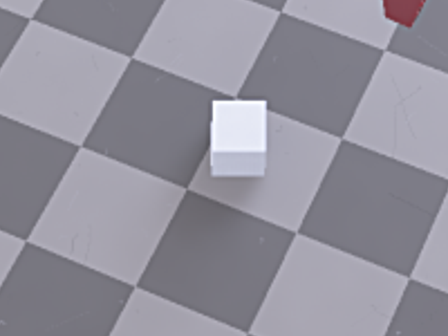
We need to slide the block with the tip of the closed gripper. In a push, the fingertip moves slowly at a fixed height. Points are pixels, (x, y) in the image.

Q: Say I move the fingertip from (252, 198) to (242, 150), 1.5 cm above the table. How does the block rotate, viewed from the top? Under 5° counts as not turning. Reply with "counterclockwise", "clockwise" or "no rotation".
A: no rotation
